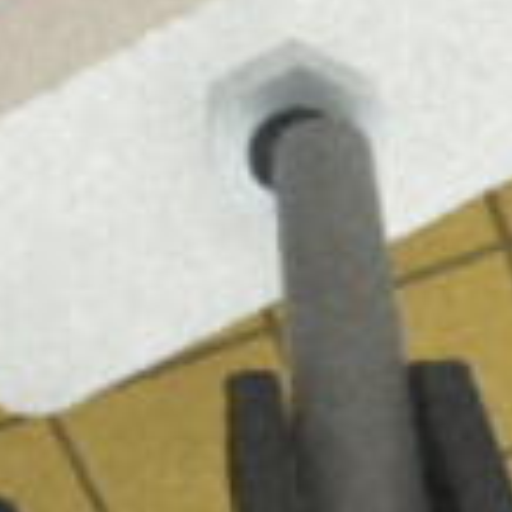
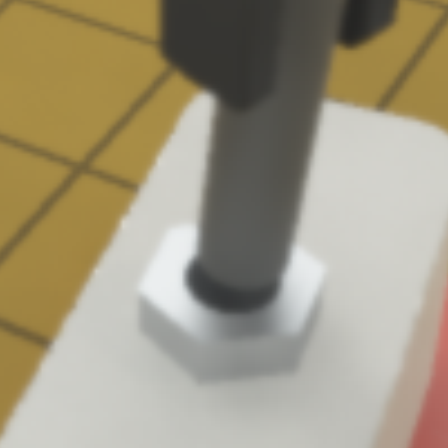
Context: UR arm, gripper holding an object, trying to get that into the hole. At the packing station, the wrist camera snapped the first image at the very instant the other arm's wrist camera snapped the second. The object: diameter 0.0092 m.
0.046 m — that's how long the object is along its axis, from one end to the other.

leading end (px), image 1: [322, 157]
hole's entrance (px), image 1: [297, 153]
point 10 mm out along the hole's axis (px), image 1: [314, 213]
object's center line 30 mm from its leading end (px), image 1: [353, 425]
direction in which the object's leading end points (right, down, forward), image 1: [0.05, -0.50, 0.87]
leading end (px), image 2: [243, 249]
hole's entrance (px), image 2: [232, 278]
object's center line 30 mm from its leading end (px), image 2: [280, 27]
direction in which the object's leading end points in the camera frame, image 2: [-0.03, 0.65, 0.76]
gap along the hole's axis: 2 mm
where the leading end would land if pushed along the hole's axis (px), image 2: [242, 265]
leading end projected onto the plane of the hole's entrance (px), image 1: [318, 145]

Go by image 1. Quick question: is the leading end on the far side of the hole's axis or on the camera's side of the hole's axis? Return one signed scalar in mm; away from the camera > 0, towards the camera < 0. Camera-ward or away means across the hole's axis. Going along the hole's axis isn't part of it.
0

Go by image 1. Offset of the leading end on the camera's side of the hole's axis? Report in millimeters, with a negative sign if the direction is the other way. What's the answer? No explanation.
0

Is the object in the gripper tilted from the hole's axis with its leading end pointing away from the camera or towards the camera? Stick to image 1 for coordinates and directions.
towards

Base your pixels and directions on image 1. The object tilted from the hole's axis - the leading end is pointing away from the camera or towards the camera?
towards

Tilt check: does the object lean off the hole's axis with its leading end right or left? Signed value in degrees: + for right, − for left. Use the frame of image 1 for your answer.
+6.7
